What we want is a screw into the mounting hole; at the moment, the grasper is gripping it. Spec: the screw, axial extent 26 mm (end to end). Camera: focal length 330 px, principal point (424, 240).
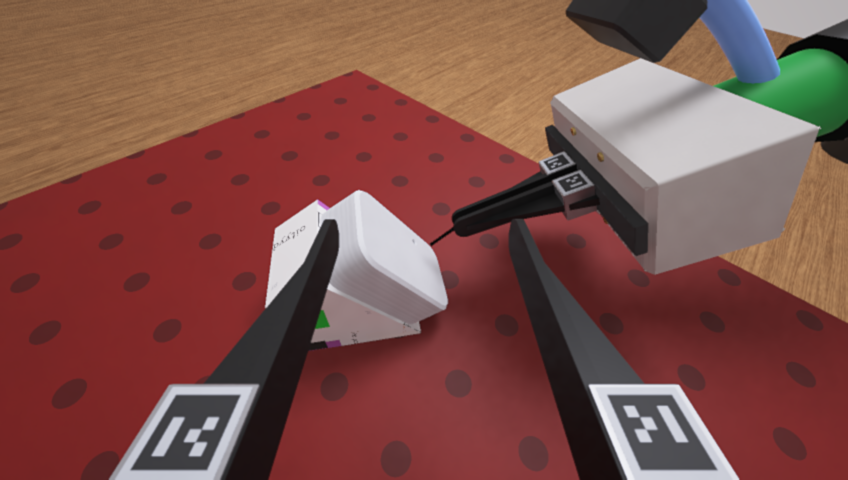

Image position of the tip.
(430, 245)
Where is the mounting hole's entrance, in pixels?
(414, 242)
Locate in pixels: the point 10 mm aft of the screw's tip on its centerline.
(443, 236)
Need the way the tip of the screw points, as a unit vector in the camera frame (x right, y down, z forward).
[-0.82, 0.57, 0.00]
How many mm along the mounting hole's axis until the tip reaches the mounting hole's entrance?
8.9 mm
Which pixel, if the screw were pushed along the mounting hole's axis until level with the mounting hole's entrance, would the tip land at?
(418, 251)
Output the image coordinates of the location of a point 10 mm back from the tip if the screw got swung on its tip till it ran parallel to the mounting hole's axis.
(443, 237)
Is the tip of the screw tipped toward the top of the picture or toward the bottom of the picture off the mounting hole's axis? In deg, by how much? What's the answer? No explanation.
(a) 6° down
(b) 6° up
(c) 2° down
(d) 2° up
a
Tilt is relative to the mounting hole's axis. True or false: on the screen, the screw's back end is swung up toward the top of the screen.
True
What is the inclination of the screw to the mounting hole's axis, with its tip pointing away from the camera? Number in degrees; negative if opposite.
-19
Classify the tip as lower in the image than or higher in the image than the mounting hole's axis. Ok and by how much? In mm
6.6 mm lower
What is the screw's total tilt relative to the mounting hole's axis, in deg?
20
